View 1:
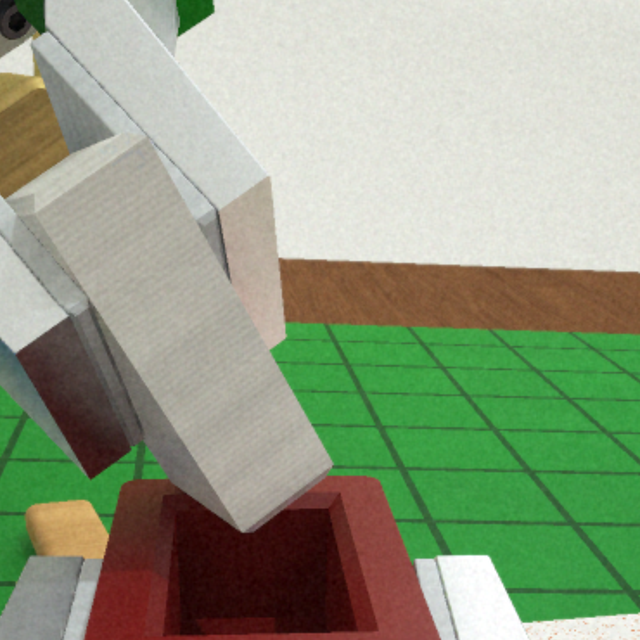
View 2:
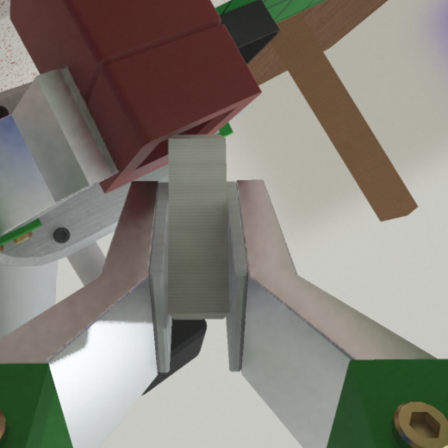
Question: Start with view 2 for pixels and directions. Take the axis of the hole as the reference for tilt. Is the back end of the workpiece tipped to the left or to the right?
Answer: left
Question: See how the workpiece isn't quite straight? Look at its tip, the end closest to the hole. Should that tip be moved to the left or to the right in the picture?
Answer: Left
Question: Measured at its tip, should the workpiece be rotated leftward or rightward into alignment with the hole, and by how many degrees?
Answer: Leftward, 27°
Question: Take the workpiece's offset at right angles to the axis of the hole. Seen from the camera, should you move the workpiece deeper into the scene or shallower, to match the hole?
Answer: Deeper
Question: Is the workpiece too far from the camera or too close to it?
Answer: Too close to the camera, by 8 mm.
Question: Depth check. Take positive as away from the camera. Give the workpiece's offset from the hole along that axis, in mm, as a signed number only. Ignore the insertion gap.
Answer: -8
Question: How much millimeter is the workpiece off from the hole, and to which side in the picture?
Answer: 4 mm to the right
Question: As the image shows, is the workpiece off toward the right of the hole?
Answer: Yes
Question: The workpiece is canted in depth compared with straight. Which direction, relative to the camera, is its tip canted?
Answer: Away from the camera
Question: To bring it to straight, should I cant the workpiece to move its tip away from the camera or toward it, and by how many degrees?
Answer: Tip toward the camera, 11°
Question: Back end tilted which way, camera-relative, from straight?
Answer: Toward the camera.
